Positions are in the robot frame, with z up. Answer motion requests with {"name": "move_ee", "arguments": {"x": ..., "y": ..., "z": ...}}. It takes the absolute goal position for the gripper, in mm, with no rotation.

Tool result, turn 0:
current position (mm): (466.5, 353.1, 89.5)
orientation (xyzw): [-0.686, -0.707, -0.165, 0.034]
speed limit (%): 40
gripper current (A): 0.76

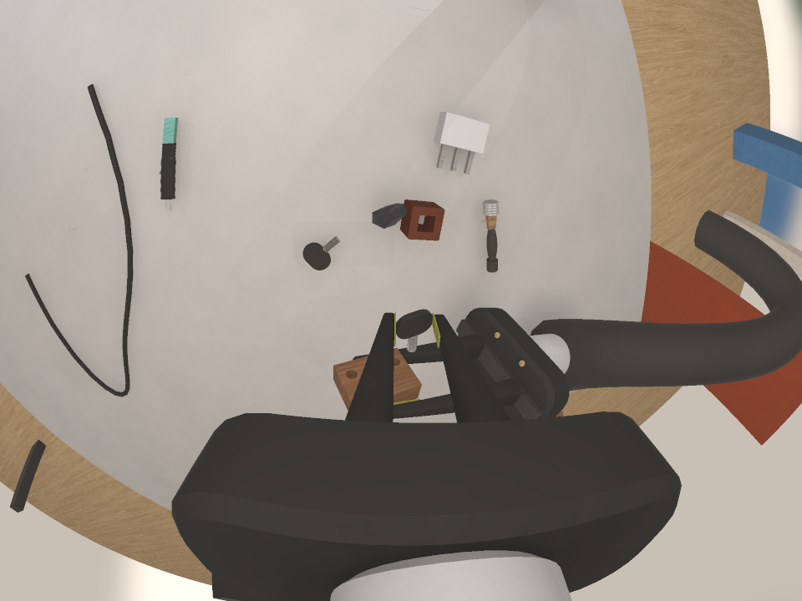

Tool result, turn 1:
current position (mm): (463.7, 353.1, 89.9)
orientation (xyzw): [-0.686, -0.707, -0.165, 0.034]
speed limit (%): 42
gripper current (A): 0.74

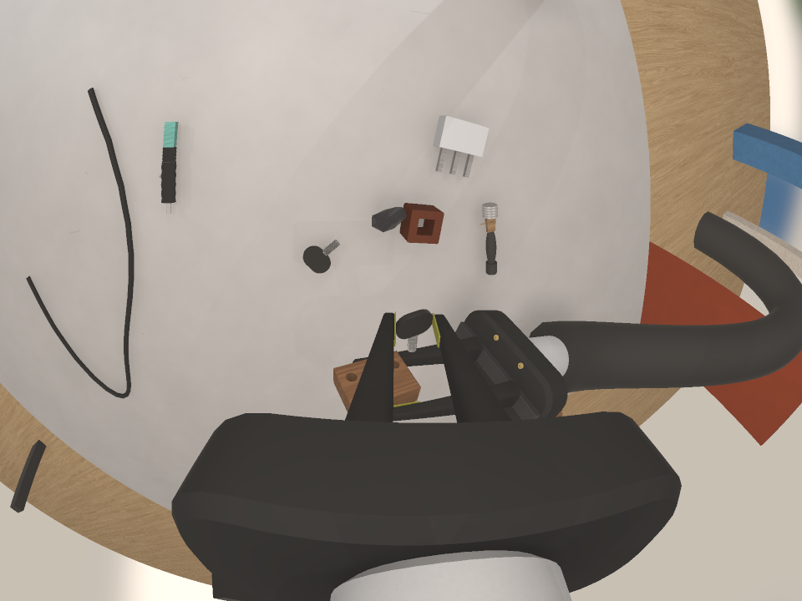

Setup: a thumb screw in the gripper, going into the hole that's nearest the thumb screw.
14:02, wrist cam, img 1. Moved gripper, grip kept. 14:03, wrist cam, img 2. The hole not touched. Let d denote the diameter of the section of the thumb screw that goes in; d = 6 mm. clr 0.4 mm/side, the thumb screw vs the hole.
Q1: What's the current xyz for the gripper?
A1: (463.7, 353.1, 89.9)
